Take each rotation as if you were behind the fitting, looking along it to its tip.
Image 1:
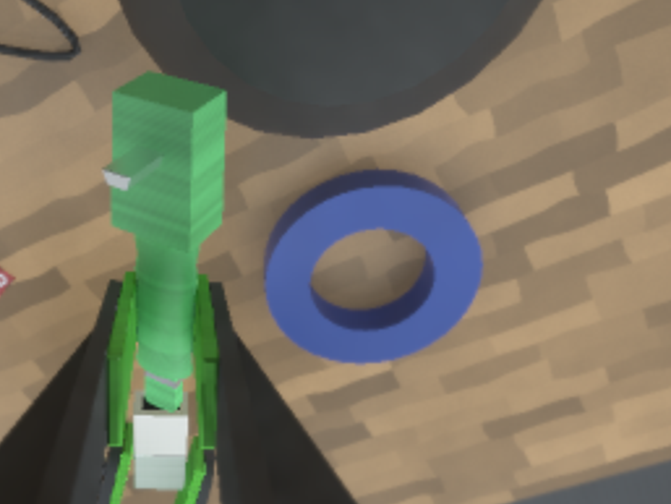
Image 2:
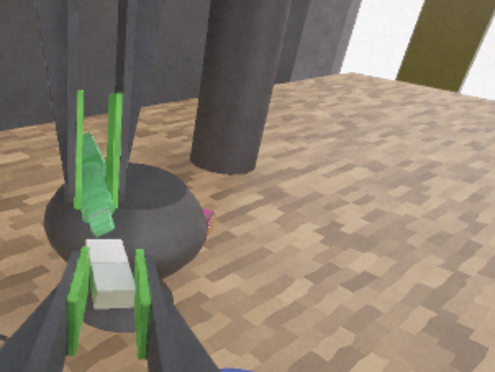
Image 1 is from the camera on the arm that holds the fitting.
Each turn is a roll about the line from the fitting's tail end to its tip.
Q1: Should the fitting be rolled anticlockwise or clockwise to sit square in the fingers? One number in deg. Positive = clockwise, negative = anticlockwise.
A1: -31
